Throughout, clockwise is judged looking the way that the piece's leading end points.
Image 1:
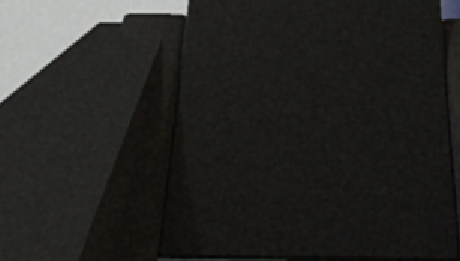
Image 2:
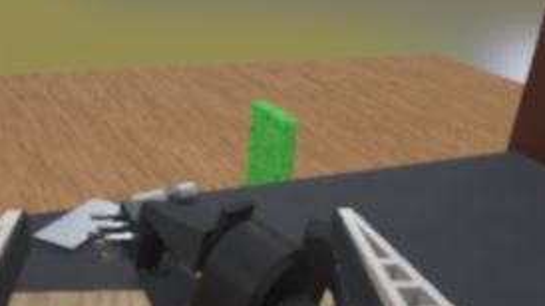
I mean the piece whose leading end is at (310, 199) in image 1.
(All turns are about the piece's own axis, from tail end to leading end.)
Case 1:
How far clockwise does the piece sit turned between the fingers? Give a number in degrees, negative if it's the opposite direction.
0

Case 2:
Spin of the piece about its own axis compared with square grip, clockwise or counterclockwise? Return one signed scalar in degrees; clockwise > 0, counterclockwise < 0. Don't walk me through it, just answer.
0

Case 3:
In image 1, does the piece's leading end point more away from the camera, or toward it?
away
